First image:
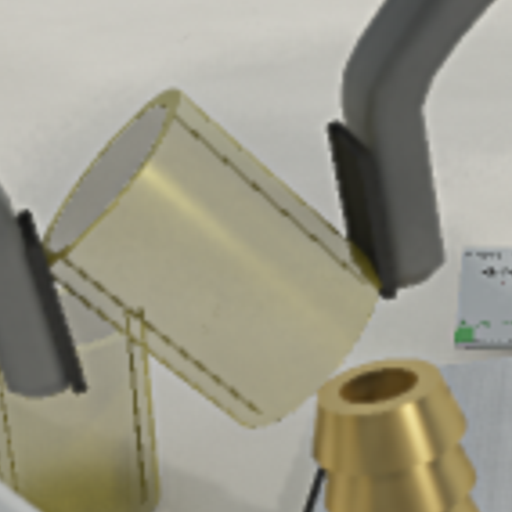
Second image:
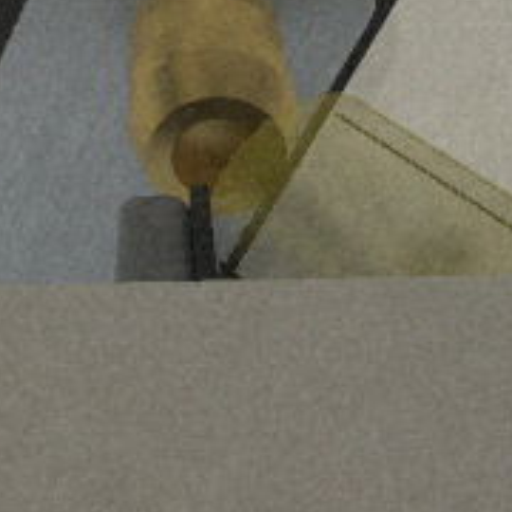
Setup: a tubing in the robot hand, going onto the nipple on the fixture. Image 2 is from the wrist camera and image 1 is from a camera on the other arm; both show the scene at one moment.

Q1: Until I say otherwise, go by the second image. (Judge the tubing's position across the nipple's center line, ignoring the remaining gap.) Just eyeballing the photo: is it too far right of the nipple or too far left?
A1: It's too far right.
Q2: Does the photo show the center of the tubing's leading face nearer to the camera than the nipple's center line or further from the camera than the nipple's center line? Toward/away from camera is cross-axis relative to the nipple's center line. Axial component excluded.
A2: further
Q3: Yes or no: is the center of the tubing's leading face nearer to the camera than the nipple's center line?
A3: no
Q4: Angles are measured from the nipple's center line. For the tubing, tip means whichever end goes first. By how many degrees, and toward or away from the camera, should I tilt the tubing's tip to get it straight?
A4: 8.5 degrees, away from the camera.
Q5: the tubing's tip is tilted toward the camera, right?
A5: yes
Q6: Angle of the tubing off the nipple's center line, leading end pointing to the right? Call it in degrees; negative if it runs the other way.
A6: -33.7
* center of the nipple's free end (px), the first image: [378, 385]
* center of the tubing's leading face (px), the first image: [307, 344]
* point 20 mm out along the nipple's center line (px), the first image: [340, 207]
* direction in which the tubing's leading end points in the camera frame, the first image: [0.72, 0.54, 0.44]
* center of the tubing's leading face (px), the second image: [292, 200]
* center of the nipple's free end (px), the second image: [216, 158]
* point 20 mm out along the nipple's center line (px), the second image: [230, 296]
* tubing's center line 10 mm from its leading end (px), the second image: [370, 259]
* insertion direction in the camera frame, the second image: [-0.06, -0.42, 0.91]
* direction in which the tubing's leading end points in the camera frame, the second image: [-0.61, -0.37, 0.70]
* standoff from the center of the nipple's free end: 7 mm
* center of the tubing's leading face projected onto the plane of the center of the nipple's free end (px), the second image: [284, 159]
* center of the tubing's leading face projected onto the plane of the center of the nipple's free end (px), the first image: [320, 402]
